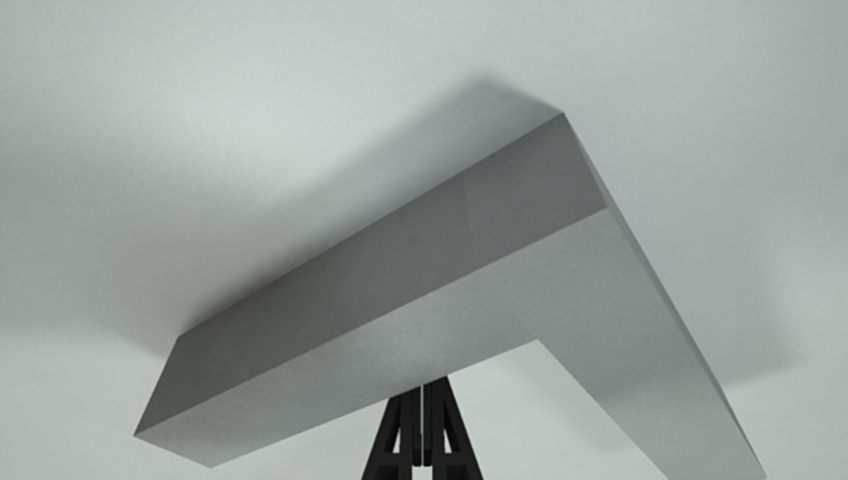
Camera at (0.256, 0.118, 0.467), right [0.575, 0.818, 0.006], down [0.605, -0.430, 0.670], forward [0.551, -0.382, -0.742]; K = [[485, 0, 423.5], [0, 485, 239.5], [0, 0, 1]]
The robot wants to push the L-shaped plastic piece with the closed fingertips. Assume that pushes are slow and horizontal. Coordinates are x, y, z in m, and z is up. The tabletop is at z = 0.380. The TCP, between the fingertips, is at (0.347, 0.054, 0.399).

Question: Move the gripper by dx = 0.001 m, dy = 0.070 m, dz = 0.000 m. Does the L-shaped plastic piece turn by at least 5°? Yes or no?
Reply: No

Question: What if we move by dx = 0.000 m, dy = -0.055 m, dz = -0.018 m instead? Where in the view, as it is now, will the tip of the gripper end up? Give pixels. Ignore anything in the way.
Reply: (283, 390)

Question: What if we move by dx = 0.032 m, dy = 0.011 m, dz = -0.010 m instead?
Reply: (515, 391)

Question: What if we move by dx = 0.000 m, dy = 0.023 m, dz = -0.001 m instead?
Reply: (500, 352)

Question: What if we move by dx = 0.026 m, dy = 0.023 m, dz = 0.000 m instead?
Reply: (548, 400)

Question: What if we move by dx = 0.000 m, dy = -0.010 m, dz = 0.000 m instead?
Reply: (389, 397)

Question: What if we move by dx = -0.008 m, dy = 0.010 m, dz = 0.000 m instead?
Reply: (435, 358)

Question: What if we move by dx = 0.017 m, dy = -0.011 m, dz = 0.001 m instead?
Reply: (425, 427)

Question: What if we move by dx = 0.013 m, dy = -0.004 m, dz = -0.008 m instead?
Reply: (434, 384)
